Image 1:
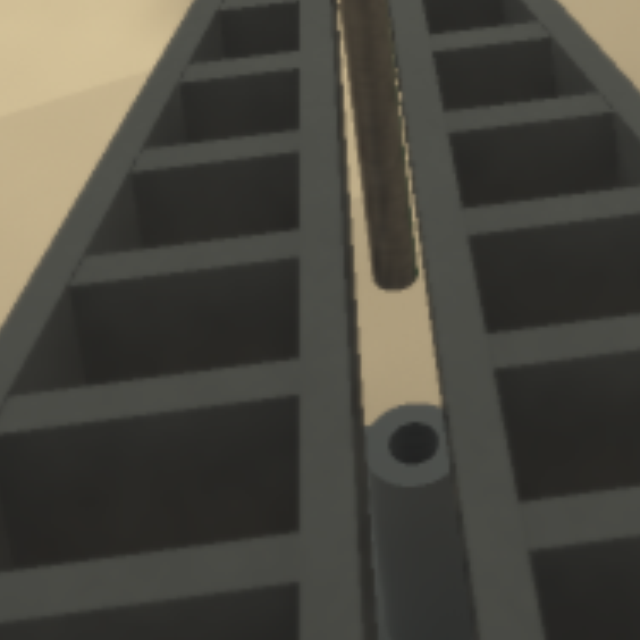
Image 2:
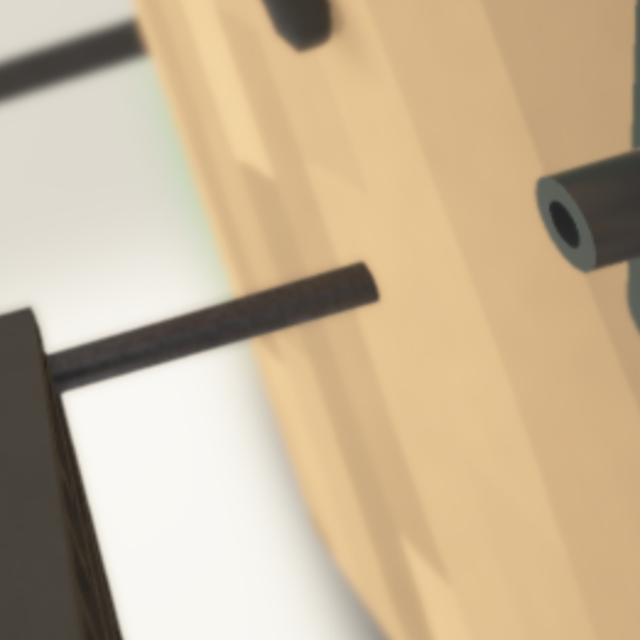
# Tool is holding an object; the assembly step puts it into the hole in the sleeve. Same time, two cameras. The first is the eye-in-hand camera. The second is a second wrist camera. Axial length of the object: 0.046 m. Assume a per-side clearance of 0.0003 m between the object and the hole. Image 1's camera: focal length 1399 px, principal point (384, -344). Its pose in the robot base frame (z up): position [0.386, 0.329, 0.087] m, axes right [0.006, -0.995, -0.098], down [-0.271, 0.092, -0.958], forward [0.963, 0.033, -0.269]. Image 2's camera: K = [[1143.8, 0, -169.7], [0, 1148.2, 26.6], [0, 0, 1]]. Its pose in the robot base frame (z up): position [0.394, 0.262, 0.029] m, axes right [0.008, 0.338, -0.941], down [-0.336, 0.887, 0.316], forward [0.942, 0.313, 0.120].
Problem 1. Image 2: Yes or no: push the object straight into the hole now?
Yes. It's lined up and straight, so slide it straight in.
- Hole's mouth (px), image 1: (413, 443)
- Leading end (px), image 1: (395, 274)
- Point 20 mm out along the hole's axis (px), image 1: (393, 261)
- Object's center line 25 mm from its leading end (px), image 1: (366, 25)
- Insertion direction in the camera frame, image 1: [0.10, 0.96, 0.27]
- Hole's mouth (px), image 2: (564, 224)
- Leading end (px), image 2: (370, 281)
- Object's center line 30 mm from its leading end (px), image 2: (73, 368)
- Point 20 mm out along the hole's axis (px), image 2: (356, 284)
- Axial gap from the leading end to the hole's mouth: 19 mm
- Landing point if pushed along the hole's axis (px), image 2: (565, 224)
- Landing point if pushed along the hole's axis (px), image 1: (414, 444)
